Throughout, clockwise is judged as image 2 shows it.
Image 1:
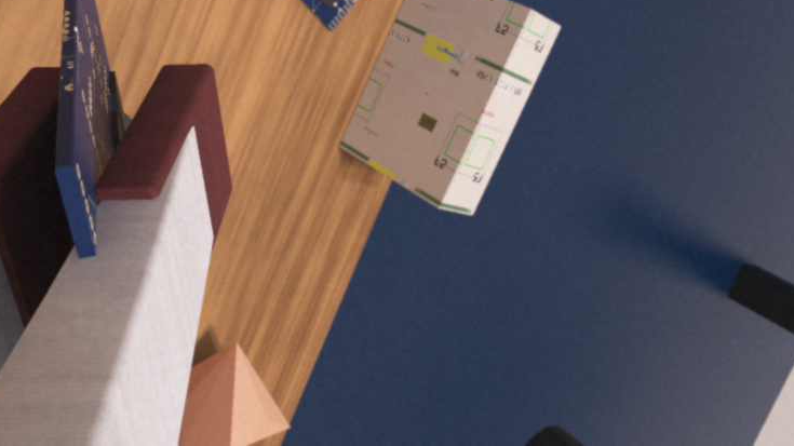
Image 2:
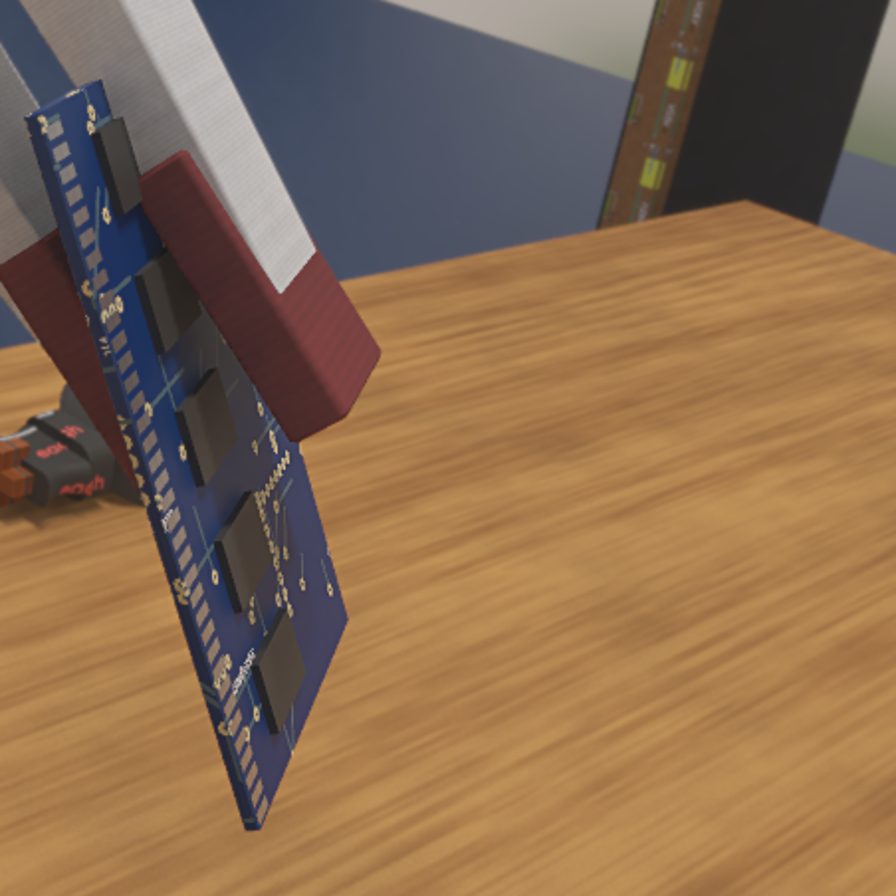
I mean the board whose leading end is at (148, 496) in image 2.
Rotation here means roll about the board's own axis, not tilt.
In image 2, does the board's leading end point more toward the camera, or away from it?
toward

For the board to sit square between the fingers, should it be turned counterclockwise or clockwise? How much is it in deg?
counterclockwise, 17°
